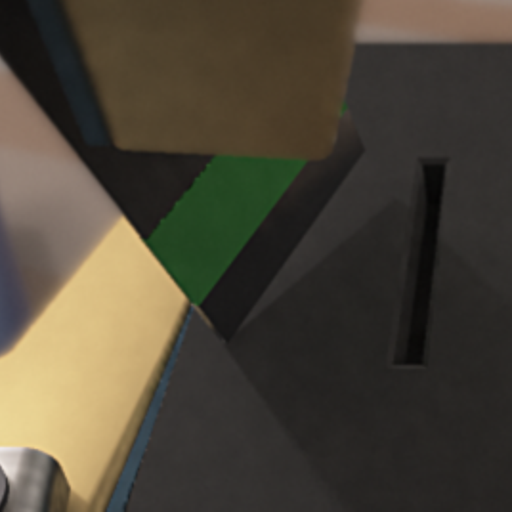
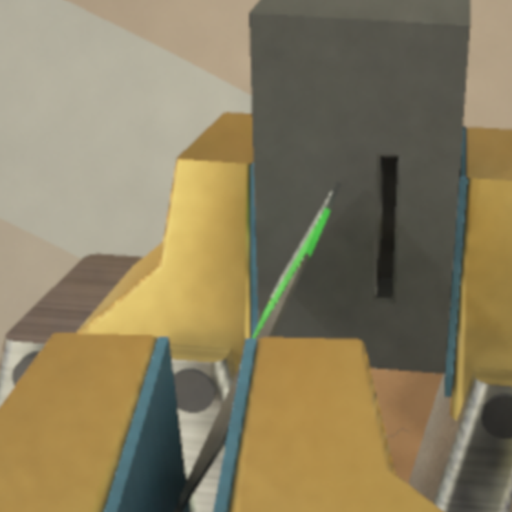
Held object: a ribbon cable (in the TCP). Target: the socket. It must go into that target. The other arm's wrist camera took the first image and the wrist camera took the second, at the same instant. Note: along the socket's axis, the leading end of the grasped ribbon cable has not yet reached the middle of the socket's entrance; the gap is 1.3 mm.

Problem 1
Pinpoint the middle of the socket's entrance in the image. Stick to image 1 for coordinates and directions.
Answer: [421, 251]
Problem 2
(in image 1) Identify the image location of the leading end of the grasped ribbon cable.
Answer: [297, 239]
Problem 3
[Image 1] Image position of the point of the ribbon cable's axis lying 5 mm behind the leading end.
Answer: [268, 187]
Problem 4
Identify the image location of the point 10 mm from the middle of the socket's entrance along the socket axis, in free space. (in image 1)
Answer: [404, 122]
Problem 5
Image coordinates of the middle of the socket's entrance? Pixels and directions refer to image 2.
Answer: [386, 231]
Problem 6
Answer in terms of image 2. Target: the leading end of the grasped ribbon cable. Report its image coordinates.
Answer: [308, 235]
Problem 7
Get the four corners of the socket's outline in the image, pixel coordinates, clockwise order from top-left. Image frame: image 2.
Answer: [380, 157], [398, 158], [392, 300], [375, 299]
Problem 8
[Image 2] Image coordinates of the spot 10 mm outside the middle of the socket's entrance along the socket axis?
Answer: [375, 290]
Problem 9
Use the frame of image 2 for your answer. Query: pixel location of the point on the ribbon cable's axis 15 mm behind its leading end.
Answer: [255, 351]
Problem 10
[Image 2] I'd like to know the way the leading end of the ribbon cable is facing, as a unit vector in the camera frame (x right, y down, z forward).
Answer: [0.20, -0.54, 0.82]
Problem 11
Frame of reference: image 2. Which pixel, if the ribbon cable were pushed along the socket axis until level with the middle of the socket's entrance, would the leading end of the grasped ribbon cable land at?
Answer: [311, 228]
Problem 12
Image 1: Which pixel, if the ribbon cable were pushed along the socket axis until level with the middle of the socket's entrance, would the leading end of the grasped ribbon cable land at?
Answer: [301, 254]
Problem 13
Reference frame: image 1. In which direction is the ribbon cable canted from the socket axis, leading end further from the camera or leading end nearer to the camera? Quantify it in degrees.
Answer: 6 degrees further
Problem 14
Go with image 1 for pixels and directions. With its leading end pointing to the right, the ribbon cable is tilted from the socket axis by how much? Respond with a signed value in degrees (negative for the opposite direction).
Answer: 9
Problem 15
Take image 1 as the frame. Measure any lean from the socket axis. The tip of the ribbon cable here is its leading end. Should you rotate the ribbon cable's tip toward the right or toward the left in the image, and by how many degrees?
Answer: Toward the left, 9°
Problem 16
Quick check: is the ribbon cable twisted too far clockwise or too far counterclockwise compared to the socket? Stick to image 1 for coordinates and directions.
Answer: clockwise
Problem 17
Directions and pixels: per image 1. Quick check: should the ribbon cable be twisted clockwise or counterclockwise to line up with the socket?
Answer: counterclockwise
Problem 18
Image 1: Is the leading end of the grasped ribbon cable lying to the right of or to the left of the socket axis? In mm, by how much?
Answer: 6.5 mm left
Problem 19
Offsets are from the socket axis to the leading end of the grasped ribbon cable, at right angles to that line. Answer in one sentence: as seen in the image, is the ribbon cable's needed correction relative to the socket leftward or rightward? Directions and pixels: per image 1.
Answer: Its needed correction is rightward.
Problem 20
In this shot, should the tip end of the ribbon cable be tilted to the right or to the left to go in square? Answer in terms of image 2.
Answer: It should be tilted to the left.
